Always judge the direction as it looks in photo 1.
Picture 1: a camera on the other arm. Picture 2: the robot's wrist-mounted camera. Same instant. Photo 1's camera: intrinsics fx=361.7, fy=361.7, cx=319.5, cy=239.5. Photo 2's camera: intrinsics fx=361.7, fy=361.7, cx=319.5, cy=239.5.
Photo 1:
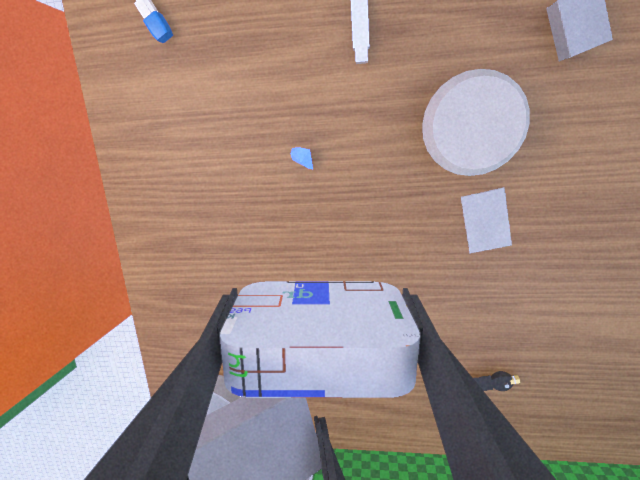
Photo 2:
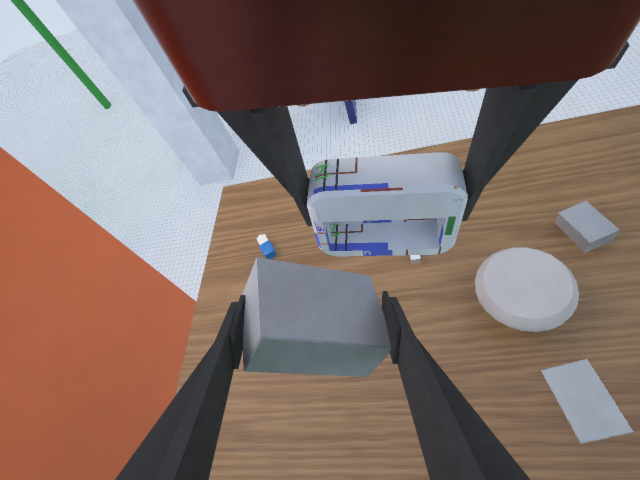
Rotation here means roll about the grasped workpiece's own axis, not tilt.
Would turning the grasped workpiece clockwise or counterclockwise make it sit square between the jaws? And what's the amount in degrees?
22.5° clockwise
